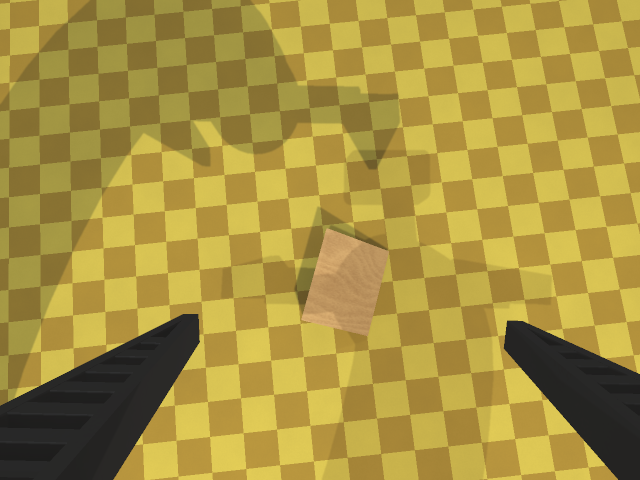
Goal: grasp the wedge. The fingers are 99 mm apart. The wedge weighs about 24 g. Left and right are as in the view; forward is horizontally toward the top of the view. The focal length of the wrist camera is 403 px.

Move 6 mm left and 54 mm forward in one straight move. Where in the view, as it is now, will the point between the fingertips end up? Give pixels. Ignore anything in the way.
[332, 169]

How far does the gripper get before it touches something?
All the way

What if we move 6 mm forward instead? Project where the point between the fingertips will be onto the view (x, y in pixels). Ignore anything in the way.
[351, 311]

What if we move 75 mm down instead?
[340, 319]

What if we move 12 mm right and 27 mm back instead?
[390, 418]

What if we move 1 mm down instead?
[351, 331]
